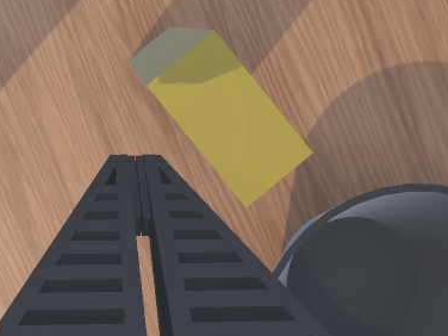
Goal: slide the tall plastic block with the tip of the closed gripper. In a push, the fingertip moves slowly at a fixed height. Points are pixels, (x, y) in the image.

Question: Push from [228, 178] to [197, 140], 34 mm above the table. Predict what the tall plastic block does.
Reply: It slides, and turns clockwise by about 10° (seen from above).
